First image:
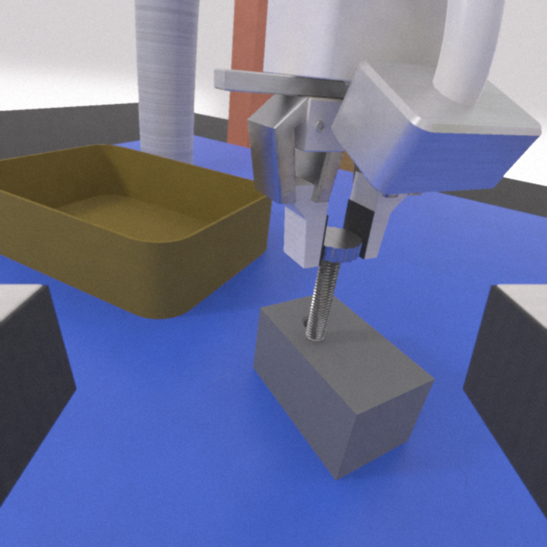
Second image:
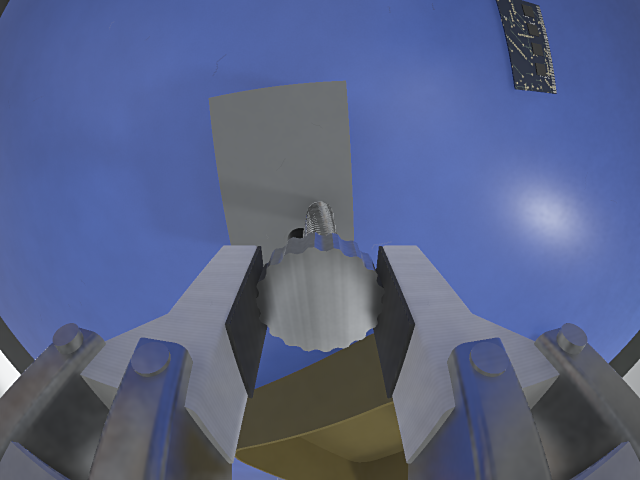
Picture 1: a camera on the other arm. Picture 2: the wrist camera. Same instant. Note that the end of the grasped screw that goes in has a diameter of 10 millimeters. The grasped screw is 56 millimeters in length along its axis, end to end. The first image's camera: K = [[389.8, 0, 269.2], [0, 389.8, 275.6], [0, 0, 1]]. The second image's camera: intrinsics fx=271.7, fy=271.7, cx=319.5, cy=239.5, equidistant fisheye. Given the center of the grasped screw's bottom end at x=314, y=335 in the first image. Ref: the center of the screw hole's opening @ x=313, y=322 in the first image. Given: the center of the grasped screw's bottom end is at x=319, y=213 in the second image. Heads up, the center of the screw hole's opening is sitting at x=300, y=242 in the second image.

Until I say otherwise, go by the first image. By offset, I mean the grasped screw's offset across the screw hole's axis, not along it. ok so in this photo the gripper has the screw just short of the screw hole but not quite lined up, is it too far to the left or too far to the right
too far to the right
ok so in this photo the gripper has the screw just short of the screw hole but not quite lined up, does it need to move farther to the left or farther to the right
farther to the left
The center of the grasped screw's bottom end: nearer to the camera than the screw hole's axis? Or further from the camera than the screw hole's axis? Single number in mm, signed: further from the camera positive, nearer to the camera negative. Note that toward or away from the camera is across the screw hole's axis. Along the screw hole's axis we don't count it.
-14.5
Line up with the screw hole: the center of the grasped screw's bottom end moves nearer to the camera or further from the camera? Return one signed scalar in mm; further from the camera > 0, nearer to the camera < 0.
14.5
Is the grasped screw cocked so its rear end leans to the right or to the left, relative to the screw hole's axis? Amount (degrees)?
0 degrees
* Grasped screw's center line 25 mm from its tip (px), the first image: x=323, y=295
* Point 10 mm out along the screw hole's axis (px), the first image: x=316, y=307
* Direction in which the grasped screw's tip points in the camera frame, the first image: [-0.11, 0.86, 0.50]
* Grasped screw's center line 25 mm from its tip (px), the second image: x=319, y=239
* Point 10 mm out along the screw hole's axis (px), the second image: x=298, y=253
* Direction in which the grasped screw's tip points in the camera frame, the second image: [0.00, -0.39, 0.92]
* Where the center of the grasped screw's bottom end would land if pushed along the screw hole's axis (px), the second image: x=319, y=211
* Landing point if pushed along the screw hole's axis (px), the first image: x=314, y=339
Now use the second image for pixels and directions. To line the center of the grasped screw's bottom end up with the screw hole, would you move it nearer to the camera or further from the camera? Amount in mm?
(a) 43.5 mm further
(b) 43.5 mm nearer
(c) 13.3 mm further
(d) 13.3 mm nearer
c
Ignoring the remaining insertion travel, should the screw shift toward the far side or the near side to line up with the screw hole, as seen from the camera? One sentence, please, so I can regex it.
It should shift toward the far side.
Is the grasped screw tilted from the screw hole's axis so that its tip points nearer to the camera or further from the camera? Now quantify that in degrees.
0 degrees
